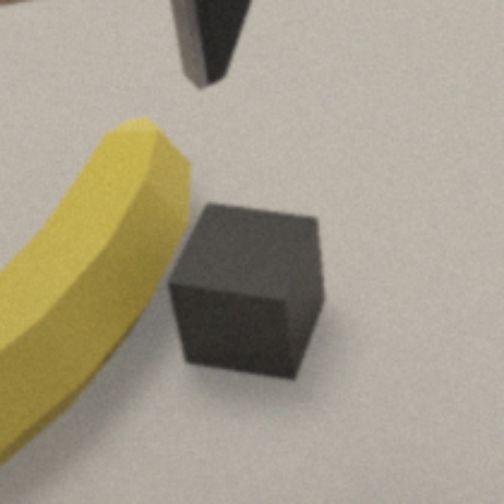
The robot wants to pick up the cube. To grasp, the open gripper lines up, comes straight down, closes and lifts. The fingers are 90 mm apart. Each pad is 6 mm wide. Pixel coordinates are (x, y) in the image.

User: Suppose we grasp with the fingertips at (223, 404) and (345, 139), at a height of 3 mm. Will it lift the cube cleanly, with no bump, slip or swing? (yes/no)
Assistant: yes
